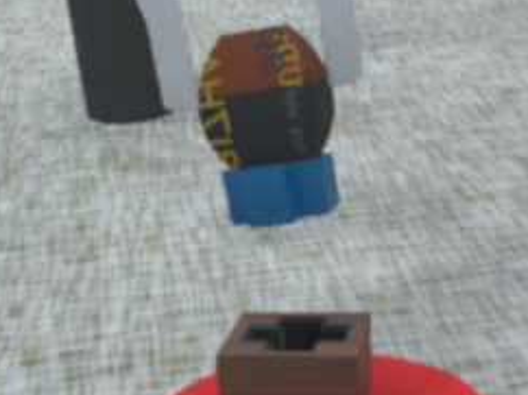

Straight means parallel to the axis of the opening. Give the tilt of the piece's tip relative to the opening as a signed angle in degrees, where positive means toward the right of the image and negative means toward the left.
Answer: +7°
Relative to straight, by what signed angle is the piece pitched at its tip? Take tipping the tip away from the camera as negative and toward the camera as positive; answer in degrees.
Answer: +3°
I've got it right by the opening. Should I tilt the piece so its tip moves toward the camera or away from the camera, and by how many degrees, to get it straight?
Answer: Tip away from the camera, 3°
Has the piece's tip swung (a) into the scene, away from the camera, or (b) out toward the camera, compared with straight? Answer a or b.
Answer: b
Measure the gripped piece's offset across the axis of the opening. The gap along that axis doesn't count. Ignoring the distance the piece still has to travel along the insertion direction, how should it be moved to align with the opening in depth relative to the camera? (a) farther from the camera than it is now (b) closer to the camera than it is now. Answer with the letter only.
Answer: a
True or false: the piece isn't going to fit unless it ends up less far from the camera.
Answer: False
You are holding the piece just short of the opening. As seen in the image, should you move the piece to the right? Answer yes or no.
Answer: Yes
